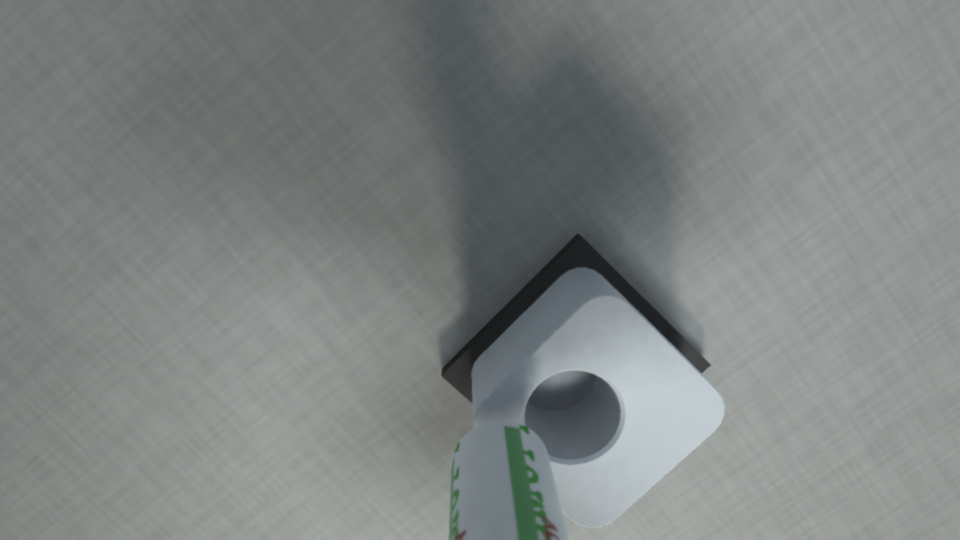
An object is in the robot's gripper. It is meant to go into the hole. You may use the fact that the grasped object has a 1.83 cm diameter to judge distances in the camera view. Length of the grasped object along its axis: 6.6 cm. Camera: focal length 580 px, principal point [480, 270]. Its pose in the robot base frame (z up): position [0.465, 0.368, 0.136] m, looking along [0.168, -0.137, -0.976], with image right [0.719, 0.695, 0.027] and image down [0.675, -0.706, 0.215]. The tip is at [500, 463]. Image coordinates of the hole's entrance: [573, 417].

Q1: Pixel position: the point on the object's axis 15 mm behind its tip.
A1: [505, 515]
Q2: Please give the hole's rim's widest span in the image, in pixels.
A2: 97 px
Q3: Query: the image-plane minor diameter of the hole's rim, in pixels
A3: 88 px
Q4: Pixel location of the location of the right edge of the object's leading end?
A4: [547, 452]
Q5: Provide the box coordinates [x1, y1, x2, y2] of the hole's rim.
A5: [525, 372, 621, 461]
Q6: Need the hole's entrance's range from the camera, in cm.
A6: 12.2 cm
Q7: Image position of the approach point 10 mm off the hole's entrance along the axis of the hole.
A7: [583, 442]
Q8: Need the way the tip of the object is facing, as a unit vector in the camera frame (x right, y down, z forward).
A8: [-0.03, -0.25, 0.97]
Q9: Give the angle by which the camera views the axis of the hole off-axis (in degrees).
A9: 28.6°
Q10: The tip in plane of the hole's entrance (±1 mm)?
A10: No
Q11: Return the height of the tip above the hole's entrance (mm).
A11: 8 mm
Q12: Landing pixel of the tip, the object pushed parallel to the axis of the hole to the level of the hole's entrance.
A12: [497, 441]
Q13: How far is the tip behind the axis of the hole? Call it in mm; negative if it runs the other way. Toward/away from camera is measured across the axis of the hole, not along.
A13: 1
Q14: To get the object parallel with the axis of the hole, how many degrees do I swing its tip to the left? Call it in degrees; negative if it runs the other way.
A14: 0.6
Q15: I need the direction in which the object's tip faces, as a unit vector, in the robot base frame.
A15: [-0.03, 0.03, -1.00]
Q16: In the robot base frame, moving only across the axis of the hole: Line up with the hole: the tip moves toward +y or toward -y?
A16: +y
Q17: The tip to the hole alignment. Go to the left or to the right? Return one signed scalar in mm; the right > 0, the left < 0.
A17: 16
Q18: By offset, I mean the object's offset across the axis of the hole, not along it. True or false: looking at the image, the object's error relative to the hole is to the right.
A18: False
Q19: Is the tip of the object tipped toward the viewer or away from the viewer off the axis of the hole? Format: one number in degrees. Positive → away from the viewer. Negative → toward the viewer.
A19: -2.1
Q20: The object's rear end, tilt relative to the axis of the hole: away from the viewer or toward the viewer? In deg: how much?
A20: Away, 2.1°
